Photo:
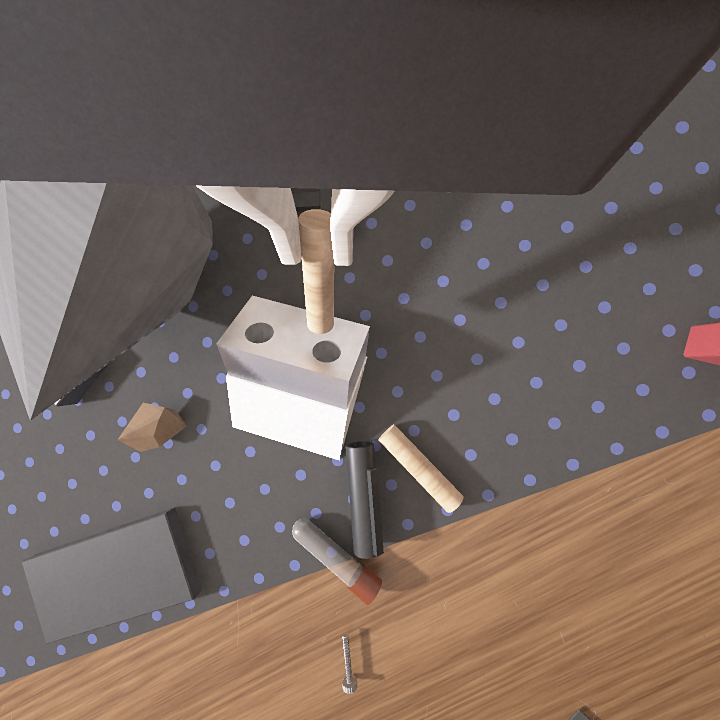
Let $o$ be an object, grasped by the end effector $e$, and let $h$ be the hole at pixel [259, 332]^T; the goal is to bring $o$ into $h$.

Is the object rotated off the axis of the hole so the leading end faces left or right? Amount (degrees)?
Right, 1°
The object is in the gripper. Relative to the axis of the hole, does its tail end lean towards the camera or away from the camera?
Towards
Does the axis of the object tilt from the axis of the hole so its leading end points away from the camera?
Yes
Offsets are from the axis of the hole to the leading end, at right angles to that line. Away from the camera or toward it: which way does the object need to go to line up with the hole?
away
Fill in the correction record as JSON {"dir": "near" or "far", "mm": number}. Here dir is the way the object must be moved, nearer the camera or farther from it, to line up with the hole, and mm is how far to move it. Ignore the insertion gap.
{"dir": "far", "mm": 8.3}
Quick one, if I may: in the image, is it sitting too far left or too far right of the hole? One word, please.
right
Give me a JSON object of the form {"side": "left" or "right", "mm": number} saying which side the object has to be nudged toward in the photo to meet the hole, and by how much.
{"side": "left", "mm": 24.7}
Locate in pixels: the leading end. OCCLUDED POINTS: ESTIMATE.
[320, 324]
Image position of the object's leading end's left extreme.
[307, 325]
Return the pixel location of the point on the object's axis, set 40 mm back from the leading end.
[317, 234]
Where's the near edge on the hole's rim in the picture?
[260, 343]
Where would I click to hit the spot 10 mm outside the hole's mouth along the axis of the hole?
[255, 315]
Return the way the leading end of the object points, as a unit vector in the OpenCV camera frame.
[-0.07, 0.59, 0.80]
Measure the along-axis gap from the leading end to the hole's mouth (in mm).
10.1 mm
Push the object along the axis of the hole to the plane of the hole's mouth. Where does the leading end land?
[320, 340]
